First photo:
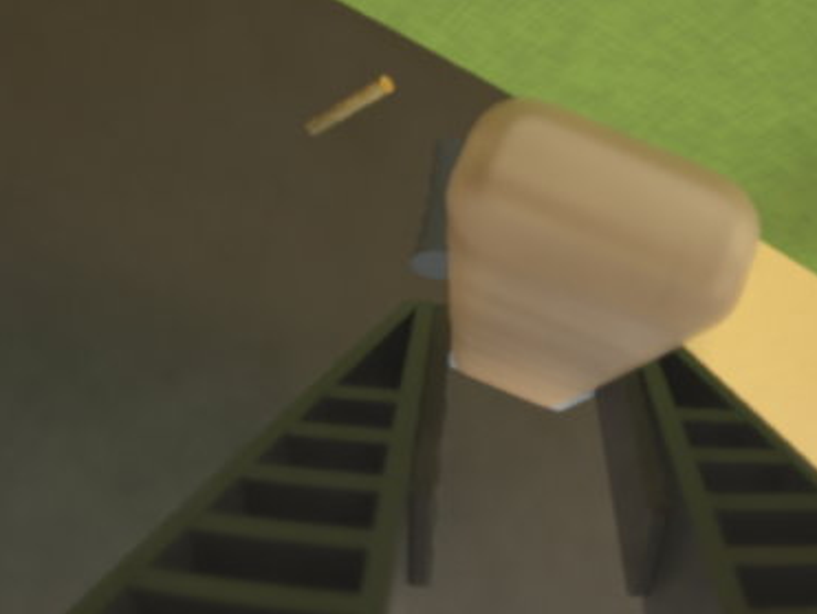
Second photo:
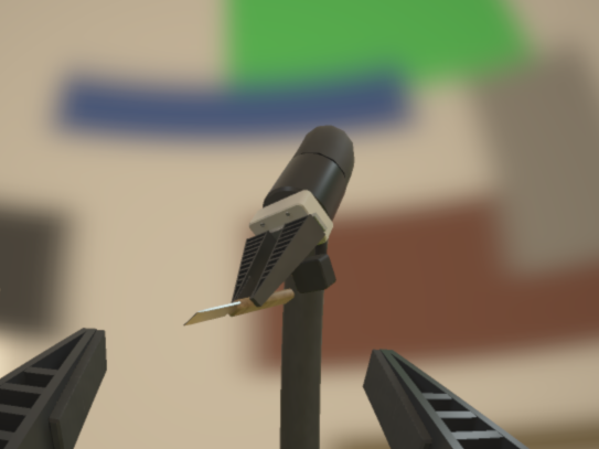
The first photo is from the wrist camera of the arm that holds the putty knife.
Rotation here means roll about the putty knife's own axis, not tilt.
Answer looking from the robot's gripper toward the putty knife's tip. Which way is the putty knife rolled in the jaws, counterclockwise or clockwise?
clockwise

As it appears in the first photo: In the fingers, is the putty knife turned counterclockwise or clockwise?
clockwise

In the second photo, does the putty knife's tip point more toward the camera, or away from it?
toward
